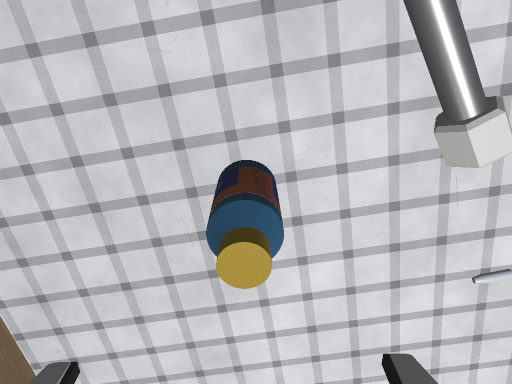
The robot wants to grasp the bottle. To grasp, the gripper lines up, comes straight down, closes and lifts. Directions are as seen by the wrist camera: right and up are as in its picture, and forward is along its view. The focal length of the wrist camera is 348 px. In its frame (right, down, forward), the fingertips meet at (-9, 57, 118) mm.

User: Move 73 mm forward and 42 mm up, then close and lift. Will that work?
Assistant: No.
